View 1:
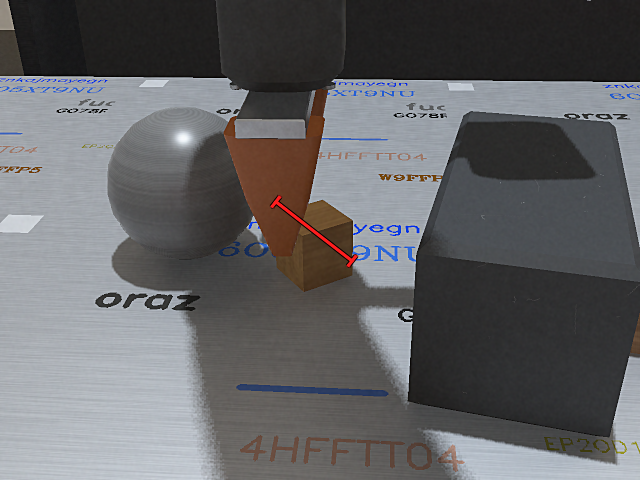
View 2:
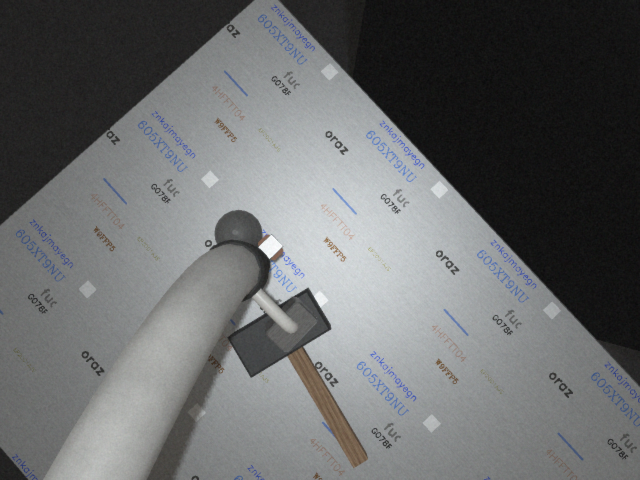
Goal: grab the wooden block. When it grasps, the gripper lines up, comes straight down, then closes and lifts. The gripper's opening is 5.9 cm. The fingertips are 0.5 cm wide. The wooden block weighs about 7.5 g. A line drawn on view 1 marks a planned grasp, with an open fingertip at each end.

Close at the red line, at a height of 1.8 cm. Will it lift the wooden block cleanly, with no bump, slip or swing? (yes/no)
no

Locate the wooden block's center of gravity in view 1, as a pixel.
[313, 244]
